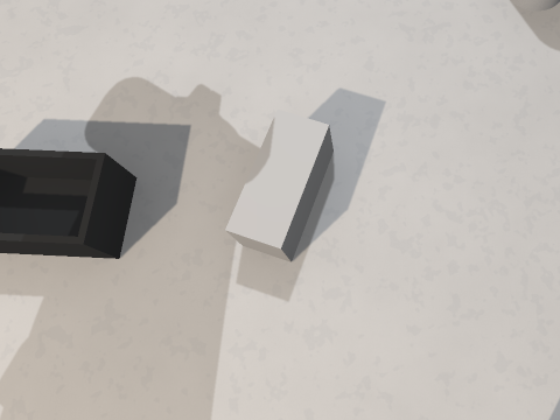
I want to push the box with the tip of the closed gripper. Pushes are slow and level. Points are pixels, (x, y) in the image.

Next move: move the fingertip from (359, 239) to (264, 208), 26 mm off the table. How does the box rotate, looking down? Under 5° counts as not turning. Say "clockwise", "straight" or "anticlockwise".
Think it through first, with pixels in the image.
In the image, it goes mostly left.
The center of mass is at (284, 186).
The push's line passes below the center of mass.
Pushing left, below the center of mass, turns it clockwise.
Answer: clockwise
